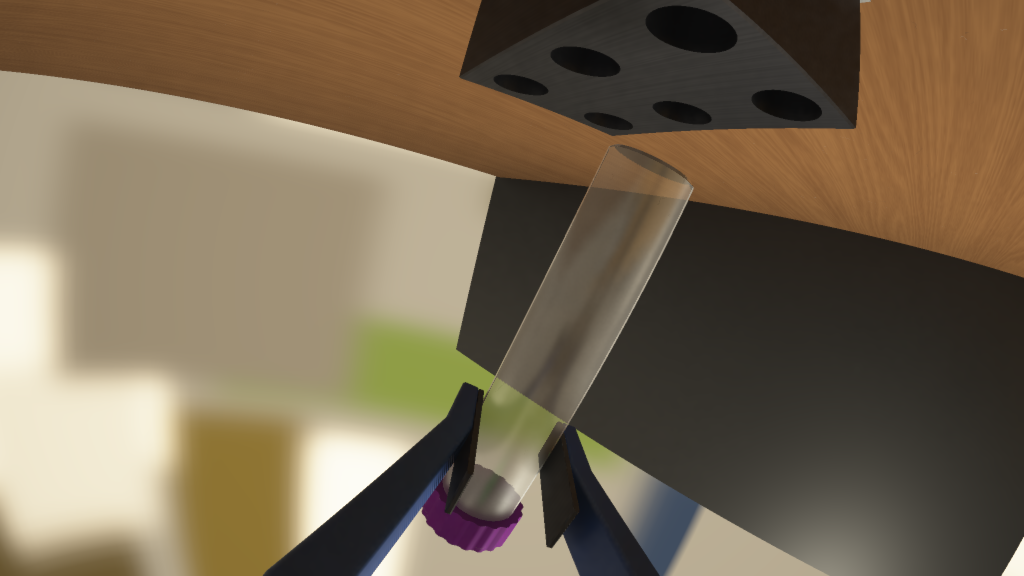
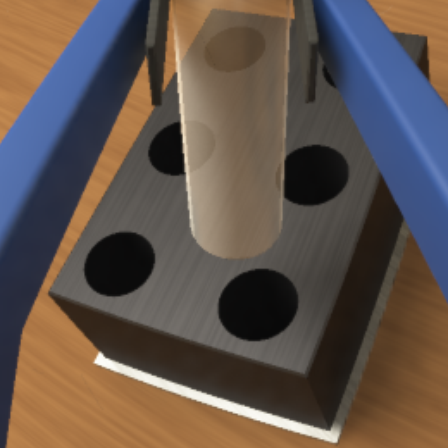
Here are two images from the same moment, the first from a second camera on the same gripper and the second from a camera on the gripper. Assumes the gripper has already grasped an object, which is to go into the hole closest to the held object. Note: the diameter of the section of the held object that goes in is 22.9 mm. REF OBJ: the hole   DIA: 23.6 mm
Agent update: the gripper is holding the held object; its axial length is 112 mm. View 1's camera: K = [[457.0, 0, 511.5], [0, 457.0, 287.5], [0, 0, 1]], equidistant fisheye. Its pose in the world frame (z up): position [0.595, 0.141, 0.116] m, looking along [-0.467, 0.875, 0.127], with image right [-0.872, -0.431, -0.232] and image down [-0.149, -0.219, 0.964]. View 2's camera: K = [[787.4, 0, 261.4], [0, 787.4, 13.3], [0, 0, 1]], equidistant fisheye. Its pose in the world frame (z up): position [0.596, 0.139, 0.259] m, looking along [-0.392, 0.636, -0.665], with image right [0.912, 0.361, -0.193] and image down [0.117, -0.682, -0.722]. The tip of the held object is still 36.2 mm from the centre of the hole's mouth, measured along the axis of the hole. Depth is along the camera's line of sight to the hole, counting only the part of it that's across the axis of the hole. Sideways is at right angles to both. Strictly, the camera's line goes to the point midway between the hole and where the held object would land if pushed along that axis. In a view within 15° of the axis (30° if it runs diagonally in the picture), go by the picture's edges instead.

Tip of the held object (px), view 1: (652, 164)
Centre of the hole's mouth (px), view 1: (691, 30)
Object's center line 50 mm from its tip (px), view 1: (561, 345)
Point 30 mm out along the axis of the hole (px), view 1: (671, 139)
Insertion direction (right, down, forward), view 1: [0.23, -0.96, -0.13]
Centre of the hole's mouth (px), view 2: (257, 304)
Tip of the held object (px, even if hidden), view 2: (236, 225)
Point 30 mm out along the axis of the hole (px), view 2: (234, 253)
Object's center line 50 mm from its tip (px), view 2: (232, 77)
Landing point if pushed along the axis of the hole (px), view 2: (263, 289)
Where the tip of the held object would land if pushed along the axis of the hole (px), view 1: (677, 34)

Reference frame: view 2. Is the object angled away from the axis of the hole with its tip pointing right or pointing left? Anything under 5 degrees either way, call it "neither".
Left

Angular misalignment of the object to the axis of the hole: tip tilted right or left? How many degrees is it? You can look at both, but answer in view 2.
Left, 12.8 degrees

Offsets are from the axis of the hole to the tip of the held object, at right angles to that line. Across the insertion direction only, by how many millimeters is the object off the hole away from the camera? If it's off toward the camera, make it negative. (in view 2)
+4 mm

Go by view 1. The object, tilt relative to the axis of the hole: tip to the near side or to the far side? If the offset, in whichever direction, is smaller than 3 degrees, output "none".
none
